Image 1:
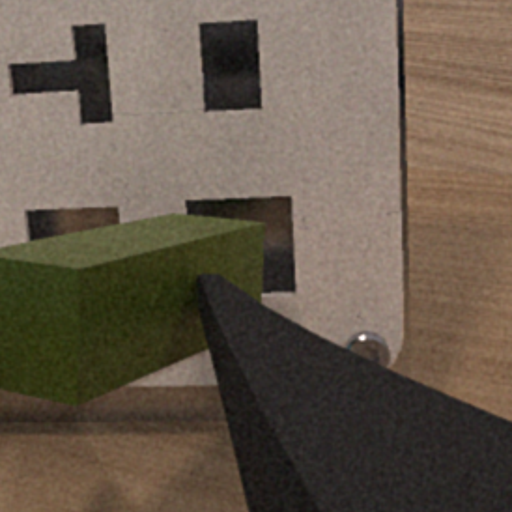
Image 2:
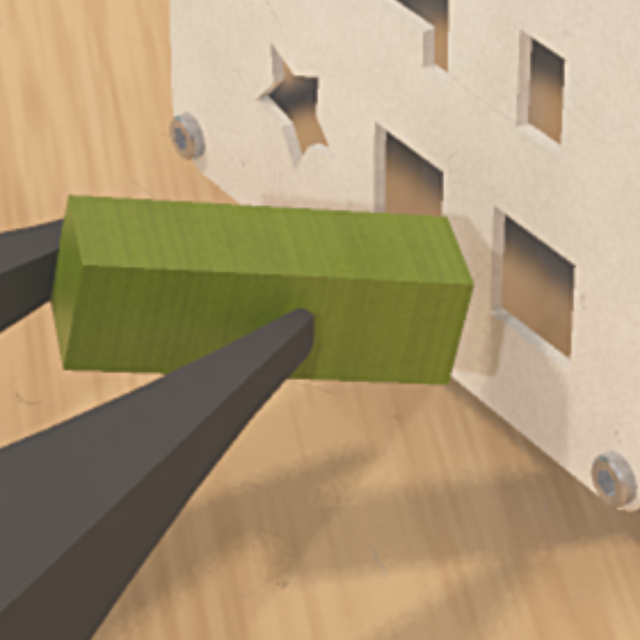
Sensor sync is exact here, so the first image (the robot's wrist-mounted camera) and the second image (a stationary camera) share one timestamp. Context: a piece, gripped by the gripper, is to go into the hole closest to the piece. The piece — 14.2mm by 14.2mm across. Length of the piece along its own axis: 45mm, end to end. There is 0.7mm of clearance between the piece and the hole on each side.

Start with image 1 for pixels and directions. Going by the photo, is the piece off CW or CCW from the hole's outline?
It's off 2.7° CW.
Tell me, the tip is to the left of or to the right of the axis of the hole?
Left
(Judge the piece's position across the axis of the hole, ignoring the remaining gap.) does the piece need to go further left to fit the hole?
no
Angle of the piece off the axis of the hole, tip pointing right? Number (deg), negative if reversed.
25.1
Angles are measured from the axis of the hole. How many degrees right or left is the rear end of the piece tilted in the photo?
25.1° left.
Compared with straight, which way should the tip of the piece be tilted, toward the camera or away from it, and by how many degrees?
Toward the camera, 8.4°
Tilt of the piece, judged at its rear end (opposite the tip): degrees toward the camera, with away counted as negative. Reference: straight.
8.4°
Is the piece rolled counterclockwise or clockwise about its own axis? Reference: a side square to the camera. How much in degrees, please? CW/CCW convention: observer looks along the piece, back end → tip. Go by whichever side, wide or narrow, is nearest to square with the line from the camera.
Clockwise, 21.9 deg
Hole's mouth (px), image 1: (240, 248)
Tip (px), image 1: (215, 268)
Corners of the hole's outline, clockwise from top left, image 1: (184, 200), (291, 195), (296, 296), (191, 299)
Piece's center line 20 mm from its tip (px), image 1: (143, 290)
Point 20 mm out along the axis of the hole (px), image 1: (238, 298)
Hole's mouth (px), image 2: (531, 289)
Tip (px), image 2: (448, 300)
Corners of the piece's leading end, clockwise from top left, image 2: (447, 216), (474, 284), (448, 385), (423, 315)
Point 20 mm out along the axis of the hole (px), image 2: (395, 346)
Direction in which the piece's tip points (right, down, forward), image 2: [0.95, 0.08, 0.32]
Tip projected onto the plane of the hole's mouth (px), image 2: (514, 272)
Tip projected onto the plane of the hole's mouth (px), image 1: (218, 245)
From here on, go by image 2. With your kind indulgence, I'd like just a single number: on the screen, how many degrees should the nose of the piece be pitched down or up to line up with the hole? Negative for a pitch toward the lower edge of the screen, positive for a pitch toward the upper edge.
+24.2°
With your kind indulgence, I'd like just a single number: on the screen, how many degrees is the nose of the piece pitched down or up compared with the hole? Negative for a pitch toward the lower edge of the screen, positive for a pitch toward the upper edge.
-24.2°
